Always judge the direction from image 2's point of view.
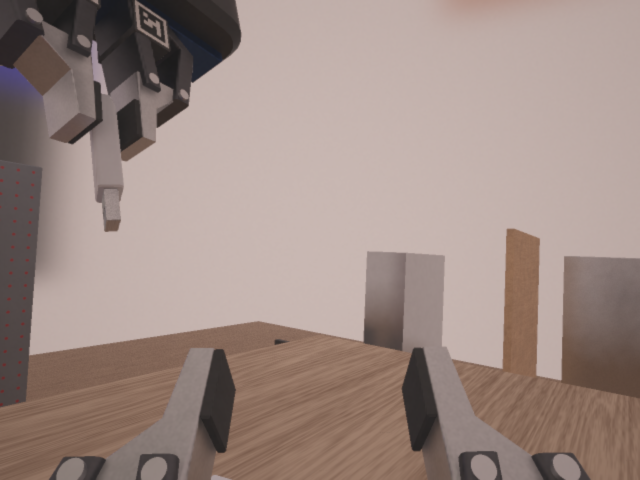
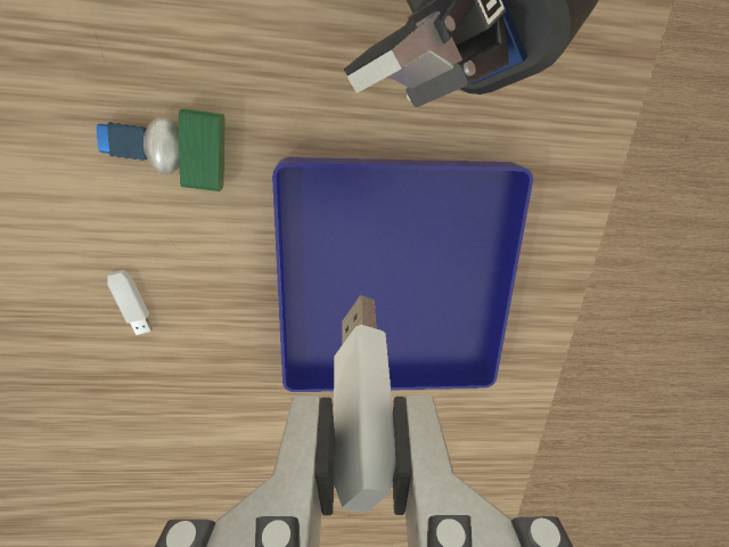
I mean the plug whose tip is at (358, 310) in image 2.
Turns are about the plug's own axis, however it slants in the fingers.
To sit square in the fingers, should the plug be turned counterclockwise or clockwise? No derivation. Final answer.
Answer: Counterclockwise
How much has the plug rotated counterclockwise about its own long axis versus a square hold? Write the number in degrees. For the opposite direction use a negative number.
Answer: -26
